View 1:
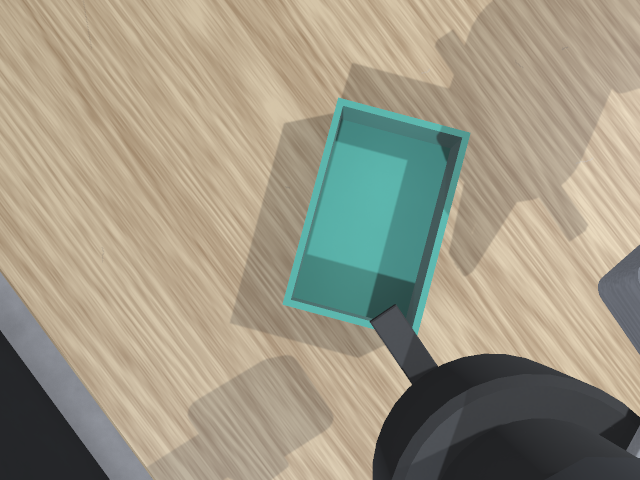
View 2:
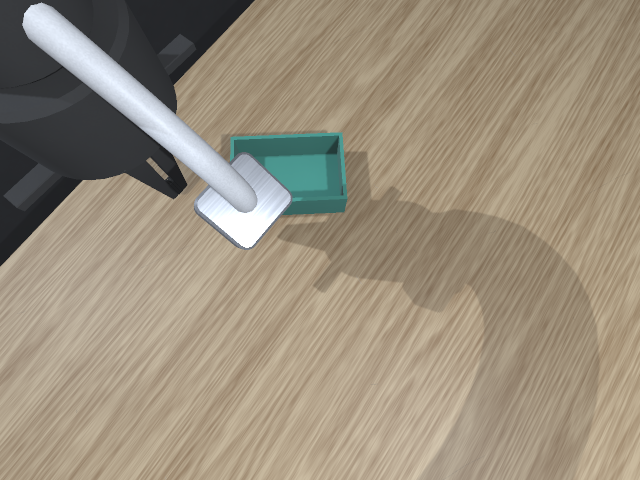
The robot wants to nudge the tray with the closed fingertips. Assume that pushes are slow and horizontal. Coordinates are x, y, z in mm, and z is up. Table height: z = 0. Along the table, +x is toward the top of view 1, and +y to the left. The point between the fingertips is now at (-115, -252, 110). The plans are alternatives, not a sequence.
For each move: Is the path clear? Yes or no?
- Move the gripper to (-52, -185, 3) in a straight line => No
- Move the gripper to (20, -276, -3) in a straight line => No
